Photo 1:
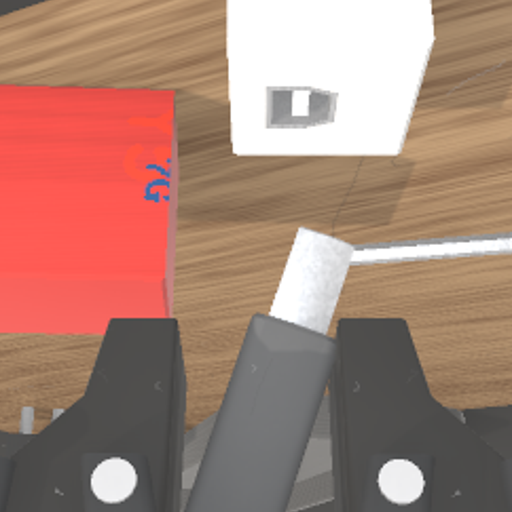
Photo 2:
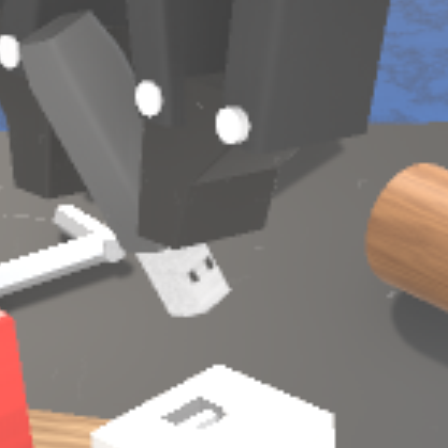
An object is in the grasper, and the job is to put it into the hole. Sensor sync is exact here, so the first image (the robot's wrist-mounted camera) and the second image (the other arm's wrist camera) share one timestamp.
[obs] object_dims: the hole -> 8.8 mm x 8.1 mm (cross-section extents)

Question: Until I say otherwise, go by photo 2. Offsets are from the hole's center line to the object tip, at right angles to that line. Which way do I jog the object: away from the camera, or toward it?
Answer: away
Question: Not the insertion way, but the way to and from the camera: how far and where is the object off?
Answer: 1.7 mm too close to the camera
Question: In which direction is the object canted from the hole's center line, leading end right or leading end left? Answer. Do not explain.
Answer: Right
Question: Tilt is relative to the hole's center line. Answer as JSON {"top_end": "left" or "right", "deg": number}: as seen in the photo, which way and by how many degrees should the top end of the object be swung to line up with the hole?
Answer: {"top_end": "right", "deg": 23}
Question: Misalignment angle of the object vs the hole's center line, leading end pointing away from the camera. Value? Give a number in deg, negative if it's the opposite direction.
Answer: -5
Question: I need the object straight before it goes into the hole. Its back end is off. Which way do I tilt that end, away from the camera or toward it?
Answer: Toward the camera.
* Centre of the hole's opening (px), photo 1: (300, 107)
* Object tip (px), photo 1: (326, 240)
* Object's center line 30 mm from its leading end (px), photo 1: (250, 468)
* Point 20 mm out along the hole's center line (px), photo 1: (303, 239)
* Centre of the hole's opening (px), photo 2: (196, 415)
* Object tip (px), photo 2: (203, 302)
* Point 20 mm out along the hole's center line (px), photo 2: (186, 301)
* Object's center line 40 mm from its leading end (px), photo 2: (71, 61)
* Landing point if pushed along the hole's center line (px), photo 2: (213, 419)
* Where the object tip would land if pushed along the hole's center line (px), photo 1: (322, 104)
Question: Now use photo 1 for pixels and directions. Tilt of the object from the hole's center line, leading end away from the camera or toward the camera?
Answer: Toward
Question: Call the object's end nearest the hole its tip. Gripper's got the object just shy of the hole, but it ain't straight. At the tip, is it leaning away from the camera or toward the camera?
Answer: Toward
